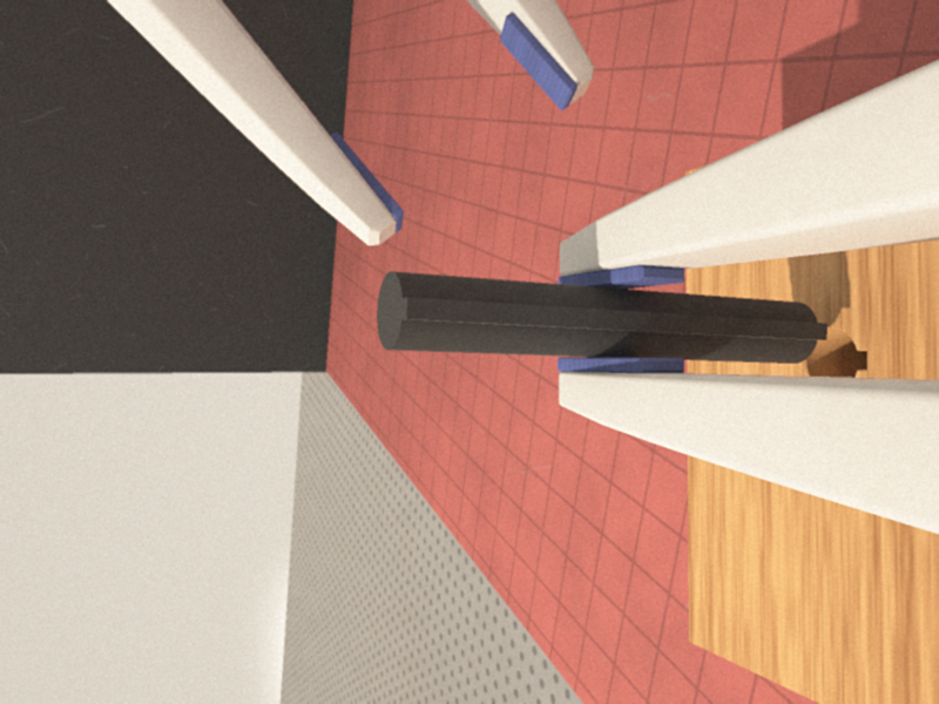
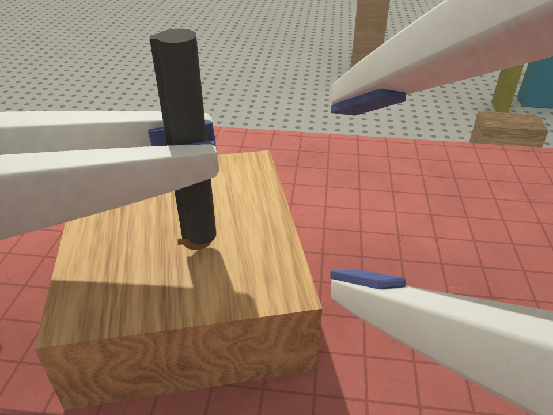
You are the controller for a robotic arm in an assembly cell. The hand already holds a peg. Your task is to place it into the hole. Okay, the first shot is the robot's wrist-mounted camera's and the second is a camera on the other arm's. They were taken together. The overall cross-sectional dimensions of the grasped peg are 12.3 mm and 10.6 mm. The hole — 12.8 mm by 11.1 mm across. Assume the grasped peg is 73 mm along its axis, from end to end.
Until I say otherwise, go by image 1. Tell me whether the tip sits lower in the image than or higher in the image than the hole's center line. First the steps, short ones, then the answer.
Tip at (793, 332), hole at (830, 360)
Gap along the axis ≈ 6.3 mm
Pushed straight in, it lands at (821, 333)
Its miss has a component of 27.0 px up in the image
Scale that way ≈ 5.8 px/mm
Offset = 27.0 / 5.8 = 4.7 mm
Answer: higher
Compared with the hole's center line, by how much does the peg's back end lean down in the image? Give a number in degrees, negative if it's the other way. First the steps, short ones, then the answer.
Tip at (793, 332)
50 mm back along its center line: (536, 318)
If it were straight, that would be at (534, 328)
The difference has a component of 9.4 px up in the image
At about 6.86 px/mm, that's 9.4 / 6.86 = 1.4 mm
Its back end leans asin(1.4 / 50) = 2° that way, so its tip points down in the image
Answer: -2
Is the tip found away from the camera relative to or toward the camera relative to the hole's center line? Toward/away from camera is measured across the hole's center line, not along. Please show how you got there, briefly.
Image 1: tip at (793, 332), hole at (830, 360)
Image 2: tip at (201, 234), hole at (197, 239)
Let g be the gap along the axis, d the offset away from image 1's camera, and s the offset downward in image 1
s ≈ -4.7 mm
In image 1 it looks 5.7 mm out along the axis: 0.68 g + 0.74 d + 0.02 s = 5.7
In image 2 it looks 1.8 mm across the axis (right is positive): 1.0 d + 0.05 s = 1.8
Solving: g = 6.3 mm, d = 2.0 mm
Answer: away
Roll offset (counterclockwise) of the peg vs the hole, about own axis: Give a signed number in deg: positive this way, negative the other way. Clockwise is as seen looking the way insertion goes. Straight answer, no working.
-1
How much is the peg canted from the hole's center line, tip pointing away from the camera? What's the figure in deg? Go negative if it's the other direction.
1
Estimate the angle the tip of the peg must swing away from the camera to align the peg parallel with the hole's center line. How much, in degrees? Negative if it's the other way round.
-1
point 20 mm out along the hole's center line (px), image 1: (739, 360)
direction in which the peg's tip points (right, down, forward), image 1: [0.91, 0.03, 0.41]
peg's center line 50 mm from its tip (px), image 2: (185, 110)
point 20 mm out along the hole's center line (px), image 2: (192, 197)
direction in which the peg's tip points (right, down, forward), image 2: [0.00, 0.77, 0.64]
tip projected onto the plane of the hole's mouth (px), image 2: (203, 247)
